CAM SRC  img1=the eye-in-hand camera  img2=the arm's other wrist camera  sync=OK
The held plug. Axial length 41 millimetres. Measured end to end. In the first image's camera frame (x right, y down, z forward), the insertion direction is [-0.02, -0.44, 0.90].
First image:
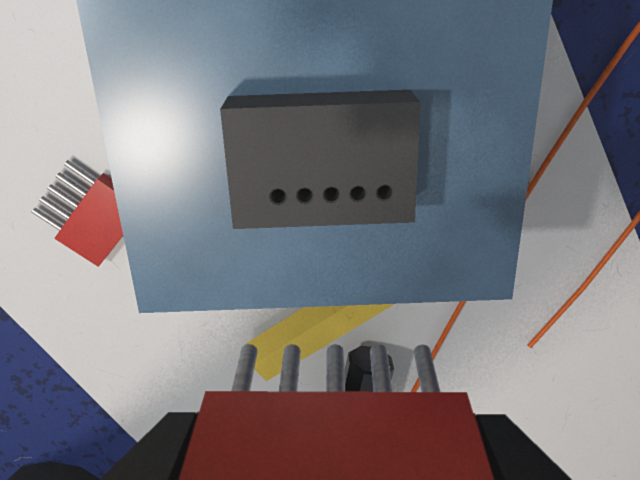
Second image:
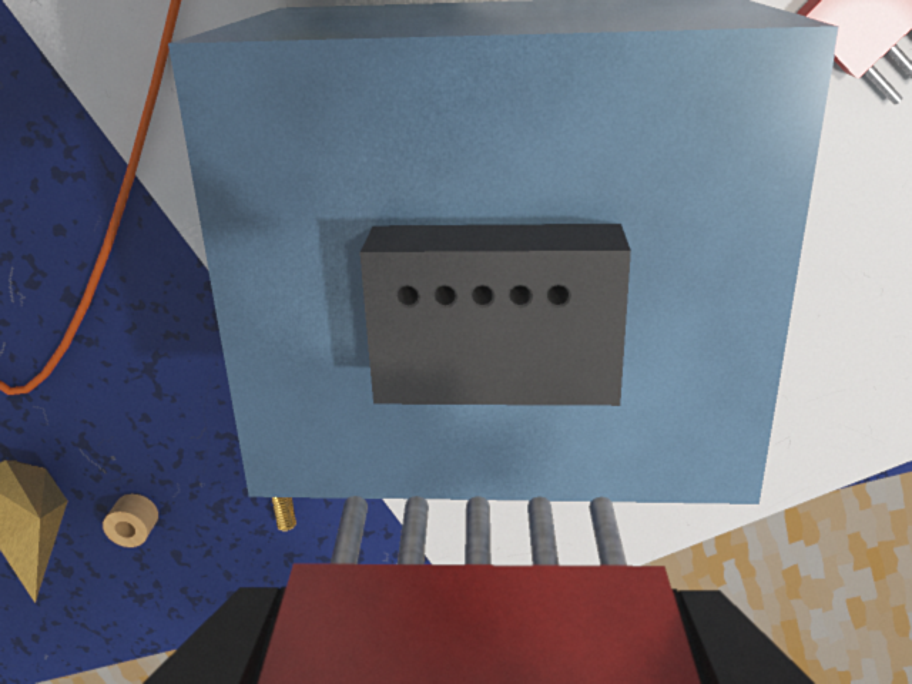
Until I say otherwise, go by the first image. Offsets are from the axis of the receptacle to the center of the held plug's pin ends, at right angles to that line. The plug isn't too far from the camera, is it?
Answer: Yes, it is.
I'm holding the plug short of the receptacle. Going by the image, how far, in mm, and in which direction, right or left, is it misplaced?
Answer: 2.3 mm, left
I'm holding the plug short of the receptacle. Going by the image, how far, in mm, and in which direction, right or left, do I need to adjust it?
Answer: 2.3 mm, right
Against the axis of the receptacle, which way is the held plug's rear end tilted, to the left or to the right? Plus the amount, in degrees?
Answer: 2 degrees left
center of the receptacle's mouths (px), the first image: (331, 194)
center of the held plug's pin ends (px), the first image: (335, 351)
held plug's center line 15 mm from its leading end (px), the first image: (335, 408)
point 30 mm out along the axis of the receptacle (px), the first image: (336, 238)
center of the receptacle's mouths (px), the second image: (482, 296)
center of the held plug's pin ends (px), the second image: (477, 506)
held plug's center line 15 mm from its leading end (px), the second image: (478, 587)
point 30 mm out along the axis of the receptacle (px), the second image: (476, 362)
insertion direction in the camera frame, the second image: [0.07, -0.45, 0.89]
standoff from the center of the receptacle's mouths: 73.7 mm
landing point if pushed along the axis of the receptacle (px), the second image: (492, 287)
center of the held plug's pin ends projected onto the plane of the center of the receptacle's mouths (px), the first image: (324, 201)
